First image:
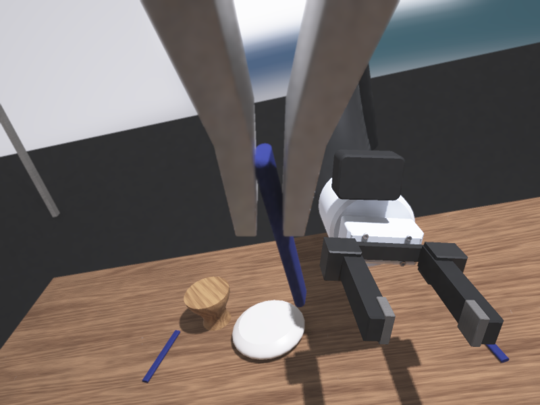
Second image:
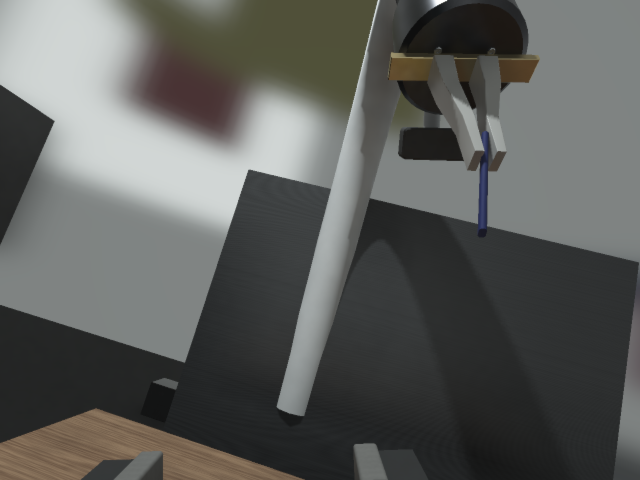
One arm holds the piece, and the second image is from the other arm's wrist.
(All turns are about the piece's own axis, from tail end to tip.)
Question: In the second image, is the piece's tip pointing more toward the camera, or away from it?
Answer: toward

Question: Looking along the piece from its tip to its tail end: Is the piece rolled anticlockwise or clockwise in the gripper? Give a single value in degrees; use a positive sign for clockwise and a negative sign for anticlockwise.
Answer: -10

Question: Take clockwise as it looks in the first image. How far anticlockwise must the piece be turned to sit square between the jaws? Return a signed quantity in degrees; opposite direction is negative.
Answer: 10

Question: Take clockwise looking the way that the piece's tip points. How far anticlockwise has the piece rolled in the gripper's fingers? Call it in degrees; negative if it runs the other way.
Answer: -10
